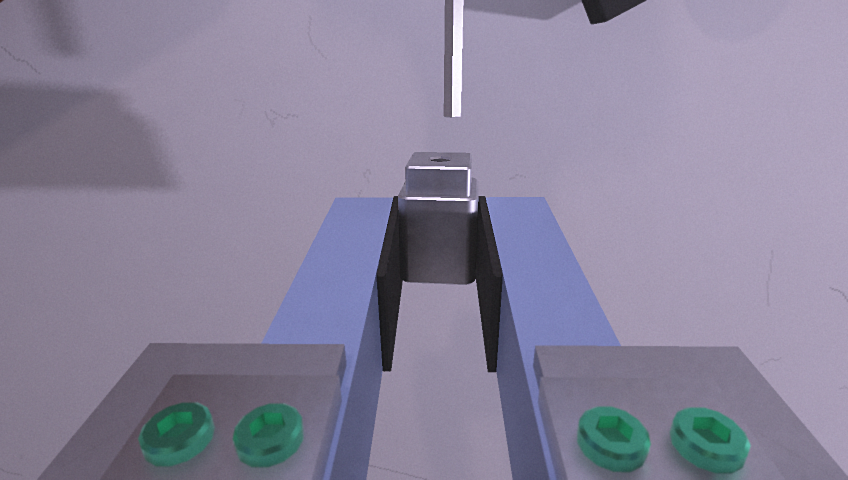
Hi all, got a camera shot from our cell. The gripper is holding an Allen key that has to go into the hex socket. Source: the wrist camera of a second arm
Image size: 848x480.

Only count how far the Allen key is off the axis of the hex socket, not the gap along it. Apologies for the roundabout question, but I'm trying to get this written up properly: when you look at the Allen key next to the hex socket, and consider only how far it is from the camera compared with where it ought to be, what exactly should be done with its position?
Move it closer to the camera
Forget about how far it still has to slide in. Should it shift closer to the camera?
Yes
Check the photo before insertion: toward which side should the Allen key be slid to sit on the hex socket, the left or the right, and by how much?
The left, 2 mm
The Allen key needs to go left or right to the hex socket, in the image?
Left
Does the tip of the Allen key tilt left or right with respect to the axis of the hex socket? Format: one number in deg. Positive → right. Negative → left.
-0.1
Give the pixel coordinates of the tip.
(452, 116)
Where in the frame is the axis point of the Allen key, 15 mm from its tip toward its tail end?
(453, 34)
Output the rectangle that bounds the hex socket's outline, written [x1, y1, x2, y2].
[430, 156, 449, 161]
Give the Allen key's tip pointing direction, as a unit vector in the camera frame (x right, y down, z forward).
[0.00, 0.92, 0.38]
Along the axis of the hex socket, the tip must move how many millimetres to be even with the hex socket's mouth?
8 mm
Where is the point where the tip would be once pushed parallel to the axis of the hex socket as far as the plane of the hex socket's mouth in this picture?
(451, 156)
